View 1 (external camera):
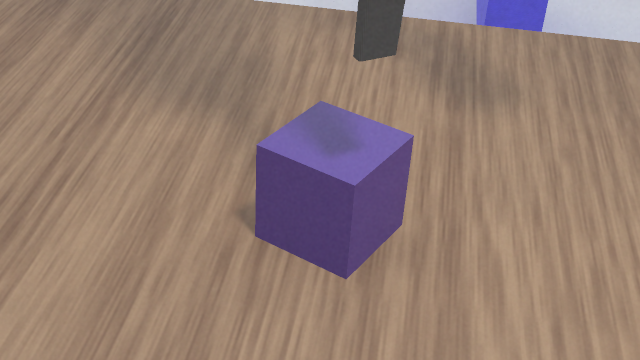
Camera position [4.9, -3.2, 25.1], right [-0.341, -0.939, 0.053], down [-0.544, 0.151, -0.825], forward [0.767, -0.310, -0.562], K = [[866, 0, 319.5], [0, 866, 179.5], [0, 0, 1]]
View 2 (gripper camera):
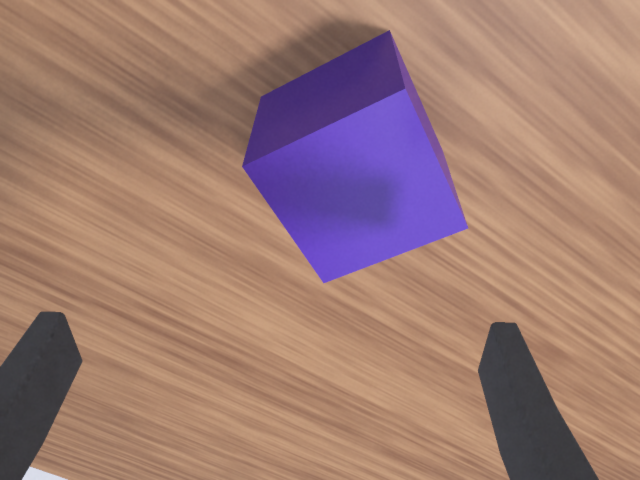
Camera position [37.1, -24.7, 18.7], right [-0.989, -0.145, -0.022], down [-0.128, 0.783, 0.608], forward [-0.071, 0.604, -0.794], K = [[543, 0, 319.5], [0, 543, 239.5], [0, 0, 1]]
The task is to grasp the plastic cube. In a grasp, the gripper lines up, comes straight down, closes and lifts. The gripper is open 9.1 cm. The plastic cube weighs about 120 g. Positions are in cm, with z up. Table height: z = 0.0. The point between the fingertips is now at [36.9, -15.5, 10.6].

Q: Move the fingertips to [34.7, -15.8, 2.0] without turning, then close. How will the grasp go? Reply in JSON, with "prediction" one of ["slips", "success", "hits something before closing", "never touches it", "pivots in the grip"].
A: {"prediction": "success"}
